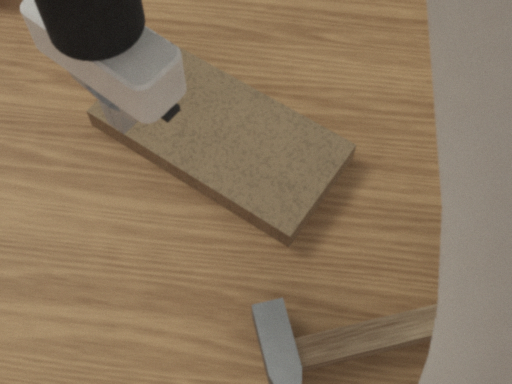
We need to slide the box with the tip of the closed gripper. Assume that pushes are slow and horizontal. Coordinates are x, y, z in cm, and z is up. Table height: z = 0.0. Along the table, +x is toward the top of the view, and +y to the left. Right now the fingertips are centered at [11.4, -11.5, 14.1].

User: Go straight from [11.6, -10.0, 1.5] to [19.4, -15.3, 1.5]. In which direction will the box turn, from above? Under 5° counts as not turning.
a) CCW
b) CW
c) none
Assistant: b
